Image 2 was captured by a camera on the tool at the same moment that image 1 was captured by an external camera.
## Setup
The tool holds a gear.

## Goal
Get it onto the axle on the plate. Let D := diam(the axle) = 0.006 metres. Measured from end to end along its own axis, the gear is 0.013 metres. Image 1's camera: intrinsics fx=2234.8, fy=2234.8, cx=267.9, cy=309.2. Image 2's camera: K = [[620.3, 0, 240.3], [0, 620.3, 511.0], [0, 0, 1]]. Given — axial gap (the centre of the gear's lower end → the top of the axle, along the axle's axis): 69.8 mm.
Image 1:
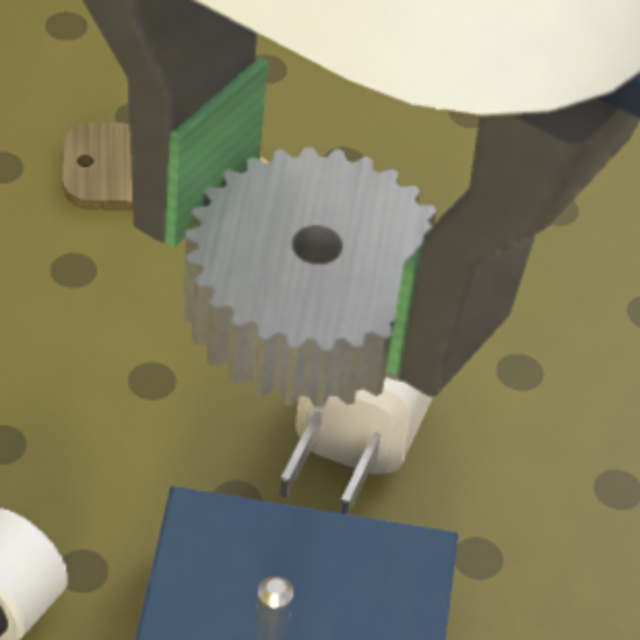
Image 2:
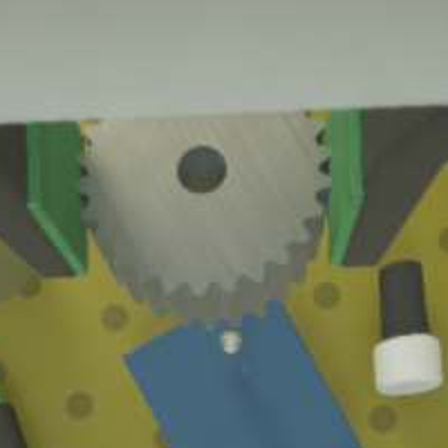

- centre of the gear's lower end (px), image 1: [310, 304]
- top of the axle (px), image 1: [276, 586]
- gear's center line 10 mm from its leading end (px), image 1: [315, 260]
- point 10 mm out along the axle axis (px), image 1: [280, 552]
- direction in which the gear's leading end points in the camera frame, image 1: [-0.05, 0.62, 0.78]
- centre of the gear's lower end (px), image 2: [211, 220]
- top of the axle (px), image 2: [230, 340]
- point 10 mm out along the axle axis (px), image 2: [228, 328]
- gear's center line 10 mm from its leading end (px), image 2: [204, 183]
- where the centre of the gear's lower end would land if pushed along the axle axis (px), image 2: [233, 348]
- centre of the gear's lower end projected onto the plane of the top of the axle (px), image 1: [279, 575]
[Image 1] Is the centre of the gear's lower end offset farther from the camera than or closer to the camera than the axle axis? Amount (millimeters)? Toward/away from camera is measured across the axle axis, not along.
2.4 mm farther
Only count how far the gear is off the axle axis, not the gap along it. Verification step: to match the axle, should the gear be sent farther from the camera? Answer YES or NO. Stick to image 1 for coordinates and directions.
NO
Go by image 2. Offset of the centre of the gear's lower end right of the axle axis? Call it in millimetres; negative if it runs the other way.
0.5
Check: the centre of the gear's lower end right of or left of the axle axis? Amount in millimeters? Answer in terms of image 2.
0.5 mm right
